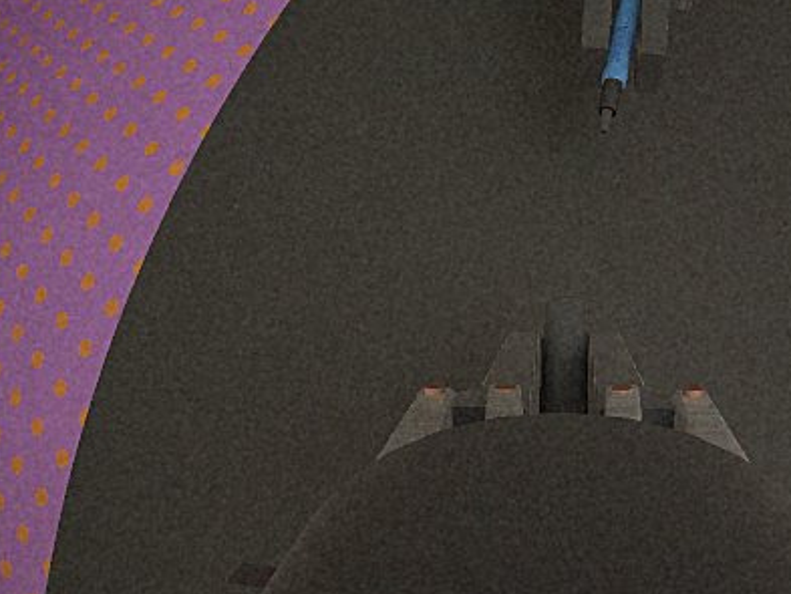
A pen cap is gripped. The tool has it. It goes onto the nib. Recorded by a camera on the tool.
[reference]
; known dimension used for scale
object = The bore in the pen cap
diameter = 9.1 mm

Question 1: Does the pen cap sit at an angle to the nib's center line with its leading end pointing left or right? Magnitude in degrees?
Left, 10 degrees

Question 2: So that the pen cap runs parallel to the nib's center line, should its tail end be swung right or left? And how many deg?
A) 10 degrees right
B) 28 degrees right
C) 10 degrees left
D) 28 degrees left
C

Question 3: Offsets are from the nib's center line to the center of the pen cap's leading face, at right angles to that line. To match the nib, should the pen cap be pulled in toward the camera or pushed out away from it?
Pushed out

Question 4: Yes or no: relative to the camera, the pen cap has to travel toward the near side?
No

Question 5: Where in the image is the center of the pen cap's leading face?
(566, 305)

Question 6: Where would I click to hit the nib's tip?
(603, 131)

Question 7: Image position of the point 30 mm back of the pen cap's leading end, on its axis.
(565, 400)

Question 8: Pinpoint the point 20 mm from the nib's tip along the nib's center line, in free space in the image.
(593, 178)

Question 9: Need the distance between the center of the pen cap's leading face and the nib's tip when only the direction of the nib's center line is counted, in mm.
68.2 mm

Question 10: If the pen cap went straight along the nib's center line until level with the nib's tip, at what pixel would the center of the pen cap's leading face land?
(603, 126)

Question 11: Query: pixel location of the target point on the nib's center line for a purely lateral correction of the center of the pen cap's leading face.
(566, 309)
